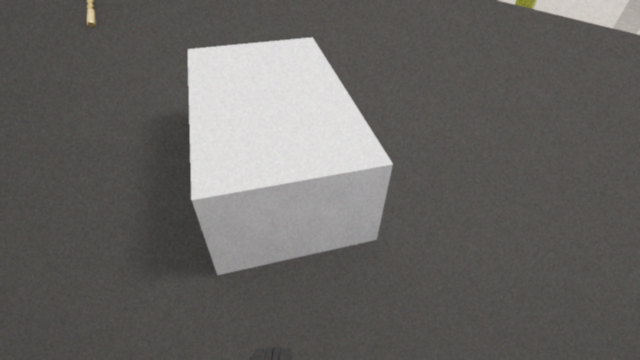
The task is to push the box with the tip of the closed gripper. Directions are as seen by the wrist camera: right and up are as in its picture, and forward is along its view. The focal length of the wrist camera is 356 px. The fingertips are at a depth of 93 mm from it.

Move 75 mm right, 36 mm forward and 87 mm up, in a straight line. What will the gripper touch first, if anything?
Nothing
